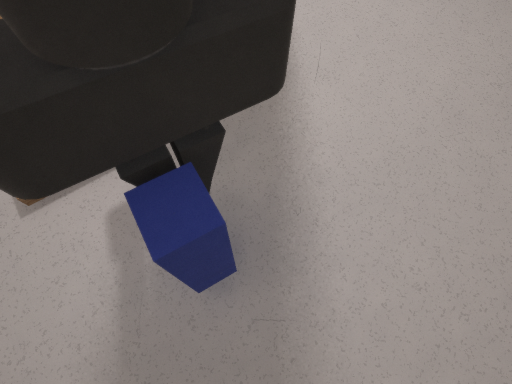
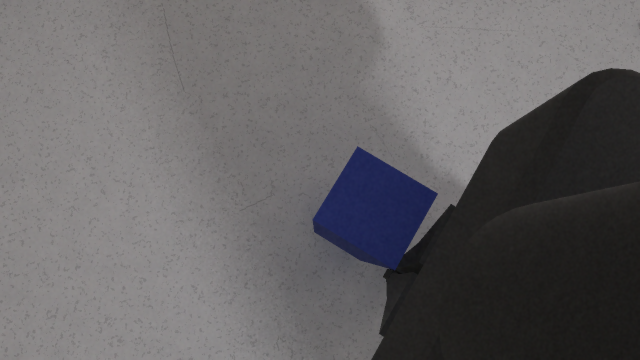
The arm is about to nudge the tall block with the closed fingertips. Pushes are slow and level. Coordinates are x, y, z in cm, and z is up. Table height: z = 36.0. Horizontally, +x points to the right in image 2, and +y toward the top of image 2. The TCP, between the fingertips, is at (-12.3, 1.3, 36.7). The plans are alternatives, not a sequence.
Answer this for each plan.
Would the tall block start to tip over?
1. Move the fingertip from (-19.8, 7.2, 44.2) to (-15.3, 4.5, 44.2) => Yes.
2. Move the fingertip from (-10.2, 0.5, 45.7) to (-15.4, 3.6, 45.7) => Yes.
